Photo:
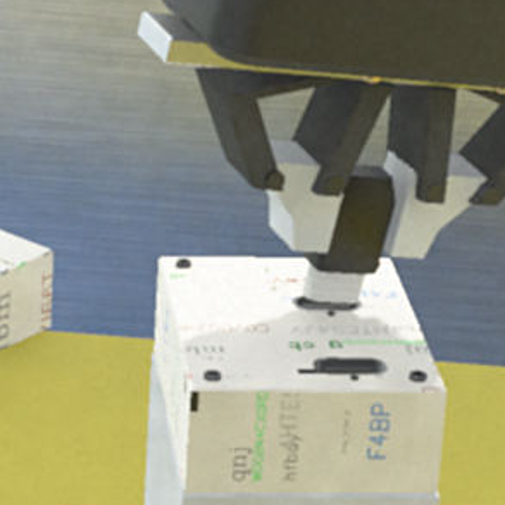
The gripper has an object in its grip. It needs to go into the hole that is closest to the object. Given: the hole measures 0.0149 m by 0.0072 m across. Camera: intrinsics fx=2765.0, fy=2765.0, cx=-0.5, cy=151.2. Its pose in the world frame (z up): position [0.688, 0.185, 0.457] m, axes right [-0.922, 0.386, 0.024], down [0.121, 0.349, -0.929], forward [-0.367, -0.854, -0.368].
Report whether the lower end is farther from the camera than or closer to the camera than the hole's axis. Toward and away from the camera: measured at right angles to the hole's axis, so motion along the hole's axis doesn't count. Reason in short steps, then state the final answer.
Lower end at [329, 296], hole at [327, 303]
Gap along the axis ≈ 2.8 mm
Pushed straight in, it lands at [329, 307]
Its miss has a component of 4.2 px closer to the camera
Scale that way ≈ 1.75 px/mm
Offset = 4.2 / 1.75 = 2.4 mm
Answer: closer
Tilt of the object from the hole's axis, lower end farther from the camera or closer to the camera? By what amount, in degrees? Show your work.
If it were straight, the object would be seen about 66° from end-on
It's seen about 68° from end-on
Its tail end leans 68 - 66 = 2° farther from the camera, so its lower end points closer to the camera
Answer: closer, 2°
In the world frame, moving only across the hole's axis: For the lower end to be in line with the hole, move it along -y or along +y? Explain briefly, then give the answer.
Move right ≈ -0.5 mm, along [-0.86, 0.51, 0.00]
Move farther from the camera ≈ 2.4 mm, along [-0.51, -0.86, 0.00]
y: -0.5 × 0.51 + 2.4 × -0.86 = -2.3 mm
Answer: -y
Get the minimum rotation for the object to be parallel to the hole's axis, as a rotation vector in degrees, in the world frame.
[3, 10, 0]
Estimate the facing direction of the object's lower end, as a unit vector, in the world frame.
[0.17, -0.06, -0.98]
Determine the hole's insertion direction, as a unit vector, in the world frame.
[0.00, 0.00, -1.00]
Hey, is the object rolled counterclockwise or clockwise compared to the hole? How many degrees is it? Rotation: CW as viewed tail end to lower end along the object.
counterclockwise, 16°
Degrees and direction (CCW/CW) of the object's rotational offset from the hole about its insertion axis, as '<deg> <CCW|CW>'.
16 CCW
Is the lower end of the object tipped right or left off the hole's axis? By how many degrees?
left, 10°
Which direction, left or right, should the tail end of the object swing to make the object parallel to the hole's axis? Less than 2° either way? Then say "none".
left
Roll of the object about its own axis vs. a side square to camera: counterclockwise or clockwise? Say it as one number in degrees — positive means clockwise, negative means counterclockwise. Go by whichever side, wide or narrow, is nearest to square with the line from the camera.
-31
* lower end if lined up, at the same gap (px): [327, 292]
